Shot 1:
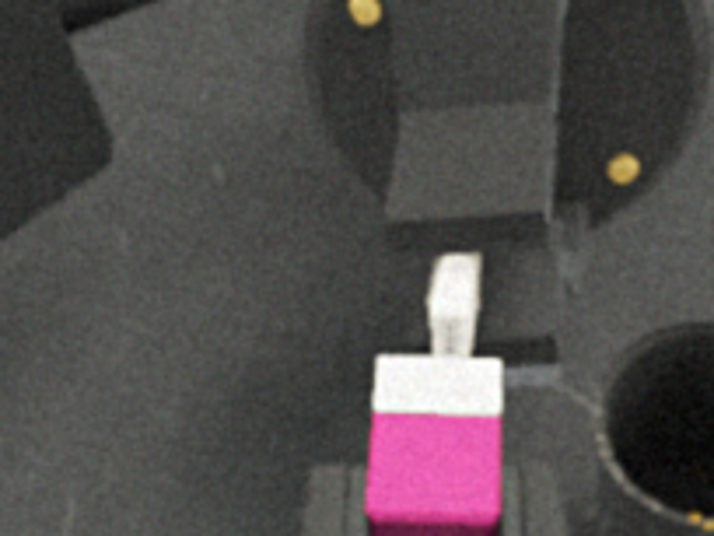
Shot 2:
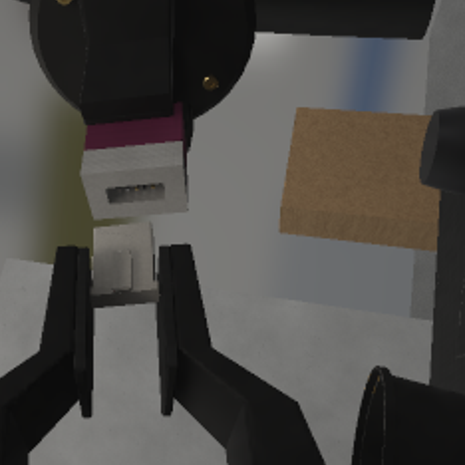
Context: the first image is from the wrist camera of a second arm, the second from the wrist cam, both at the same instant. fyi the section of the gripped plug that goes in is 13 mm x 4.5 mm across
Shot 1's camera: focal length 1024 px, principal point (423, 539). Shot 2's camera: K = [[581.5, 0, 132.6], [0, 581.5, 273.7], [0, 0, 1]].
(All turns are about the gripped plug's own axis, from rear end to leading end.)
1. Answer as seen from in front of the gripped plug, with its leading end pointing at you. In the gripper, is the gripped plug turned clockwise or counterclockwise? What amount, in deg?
Clockwise, 8°
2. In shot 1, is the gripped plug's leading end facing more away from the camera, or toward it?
Toward
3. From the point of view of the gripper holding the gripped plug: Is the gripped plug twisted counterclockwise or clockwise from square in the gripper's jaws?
Counterclockwise
